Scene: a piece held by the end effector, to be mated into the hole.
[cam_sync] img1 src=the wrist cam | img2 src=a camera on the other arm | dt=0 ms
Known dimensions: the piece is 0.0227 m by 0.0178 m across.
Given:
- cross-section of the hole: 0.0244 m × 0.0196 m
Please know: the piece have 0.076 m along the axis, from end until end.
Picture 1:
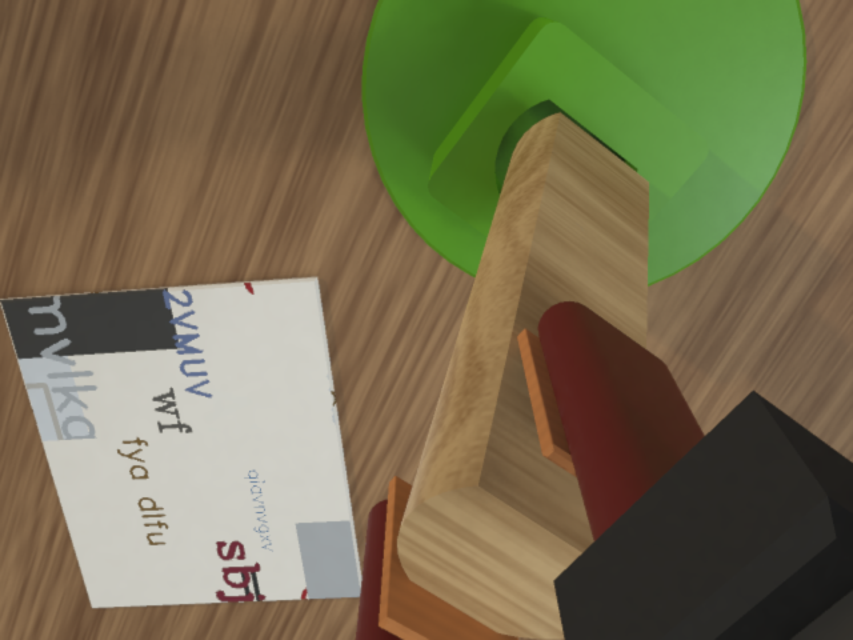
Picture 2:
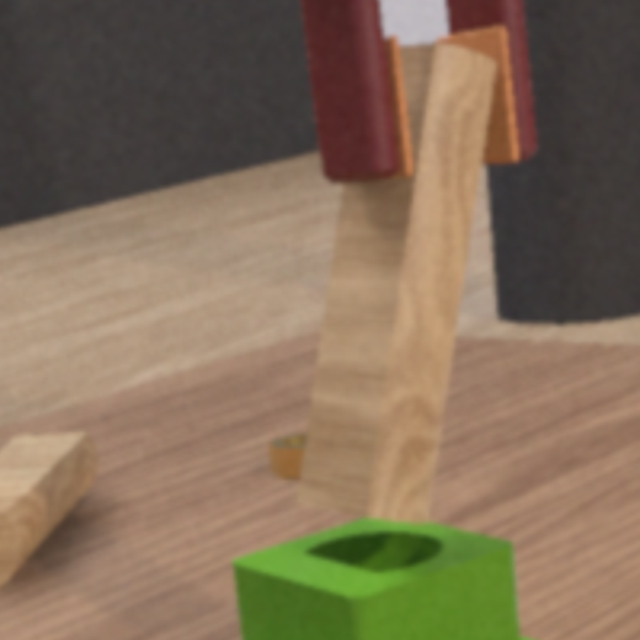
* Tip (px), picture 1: (578, 175)
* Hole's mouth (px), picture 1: (566, 168)
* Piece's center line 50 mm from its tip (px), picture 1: (546, 378)
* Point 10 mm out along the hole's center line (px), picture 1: (572, 181)
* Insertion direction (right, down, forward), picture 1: [0.04, -0.37, 0.93]
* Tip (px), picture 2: (360, 513)
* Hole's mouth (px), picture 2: (371, 552)
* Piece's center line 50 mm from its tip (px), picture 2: (404, 215)
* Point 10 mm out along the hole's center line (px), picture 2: (366, 495)
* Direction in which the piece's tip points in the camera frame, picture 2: [-0.15, 0.99, 0.08]
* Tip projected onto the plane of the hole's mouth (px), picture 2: (364, 552)
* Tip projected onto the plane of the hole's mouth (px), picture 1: (573, 166)
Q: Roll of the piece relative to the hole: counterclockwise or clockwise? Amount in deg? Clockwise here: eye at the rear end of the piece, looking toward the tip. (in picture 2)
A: 0°
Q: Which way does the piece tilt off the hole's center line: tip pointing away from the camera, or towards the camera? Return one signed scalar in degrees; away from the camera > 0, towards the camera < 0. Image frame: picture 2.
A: -13
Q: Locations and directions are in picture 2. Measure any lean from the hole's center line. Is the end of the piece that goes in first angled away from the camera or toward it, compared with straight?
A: toward
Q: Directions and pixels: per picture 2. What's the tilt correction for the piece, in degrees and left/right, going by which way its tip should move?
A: 14° right
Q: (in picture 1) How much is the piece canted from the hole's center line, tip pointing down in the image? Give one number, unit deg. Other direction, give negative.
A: -16
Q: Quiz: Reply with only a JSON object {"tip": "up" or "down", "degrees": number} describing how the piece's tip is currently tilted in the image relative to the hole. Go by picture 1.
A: {"tip": "up", "degrees": 16}
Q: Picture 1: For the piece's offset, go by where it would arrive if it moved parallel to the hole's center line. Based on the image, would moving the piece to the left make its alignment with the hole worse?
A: No
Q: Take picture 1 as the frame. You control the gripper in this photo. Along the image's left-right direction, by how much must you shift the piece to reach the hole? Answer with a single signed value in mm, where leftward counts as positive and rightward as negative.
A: +1.3 mm
